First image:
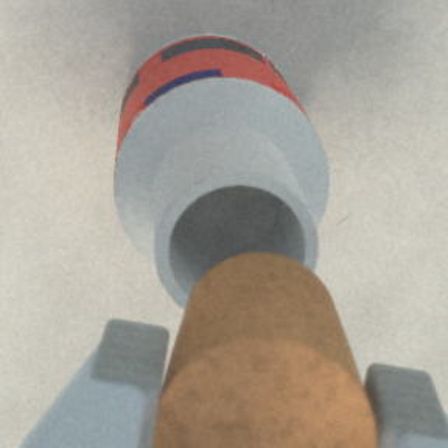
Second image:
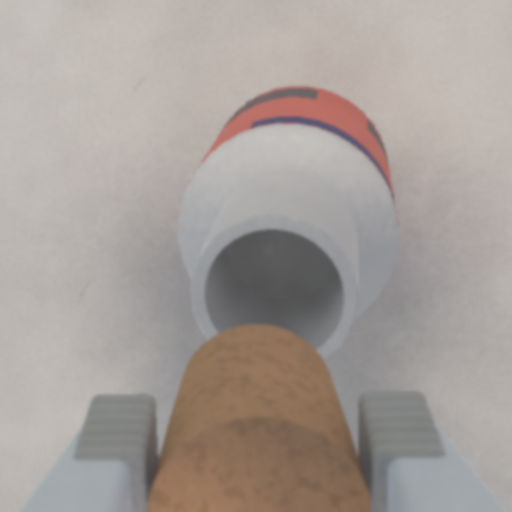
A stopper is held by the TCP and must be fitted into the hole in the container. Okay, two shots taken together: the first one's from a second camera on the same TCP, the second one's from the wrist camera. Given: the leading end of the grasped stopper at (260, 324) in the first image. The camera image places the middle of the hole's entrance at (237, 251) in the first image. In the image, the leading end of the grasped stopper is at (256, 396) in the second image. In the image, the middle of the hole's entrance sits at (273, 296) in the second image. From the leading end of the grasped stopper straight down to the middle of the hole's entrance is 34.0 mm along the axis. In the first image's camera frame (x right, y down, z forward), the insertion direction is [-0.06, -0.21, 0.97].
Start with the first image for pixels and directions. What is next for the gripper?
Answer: Swing the stopper's tail end 5 degrees to the right and 2 degrees away from the viewer, pivoting on its leading end. Shift the stopper 0.9 mm to the left and 2.3 mm away from the viewer. Then guide it straight in.
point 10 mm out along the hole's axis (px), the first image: (242, 273)
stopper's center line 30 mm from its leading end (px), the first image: (263, 437)
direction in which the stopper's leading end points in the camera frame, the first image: [0.04, -0.19, 0.98]
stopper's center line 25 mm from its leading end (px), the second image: (258, 492)
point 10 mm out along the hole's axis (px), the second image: (269, 317)
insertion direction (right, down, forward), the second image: [0.14, -0.19, 0.97]
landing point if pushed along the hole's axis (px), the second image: (274, 309)
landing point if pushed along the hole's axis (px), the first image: (239, 238)
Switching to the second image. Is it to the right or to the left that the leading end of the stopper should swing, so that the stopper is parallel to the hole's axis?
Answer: right
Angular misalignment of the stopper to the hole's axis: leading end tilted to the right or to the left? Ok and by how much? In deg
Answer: left, 6 degrees
